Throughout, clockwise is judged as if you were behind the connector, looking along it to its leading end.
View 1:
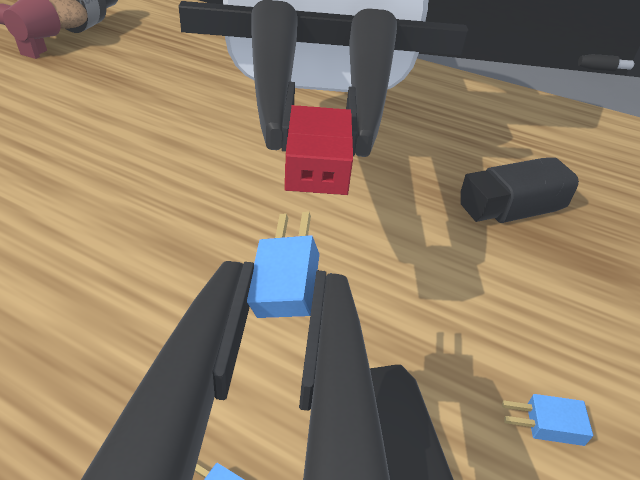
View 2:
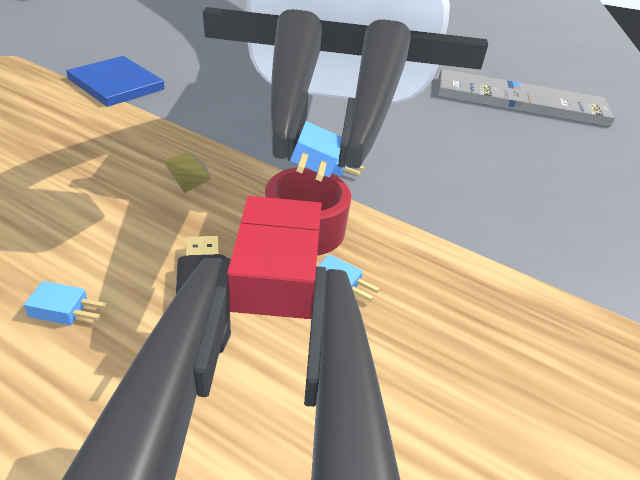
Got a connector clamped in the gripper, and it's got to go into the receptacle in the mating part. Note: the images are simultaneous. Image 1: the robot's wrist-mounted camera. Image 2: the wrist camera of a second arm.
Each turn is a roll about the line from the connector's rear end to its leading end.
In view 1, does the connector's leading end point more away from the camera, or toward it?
away
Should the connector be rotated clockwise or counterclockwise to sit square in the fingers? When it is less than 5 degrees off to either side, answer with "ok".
clockwise
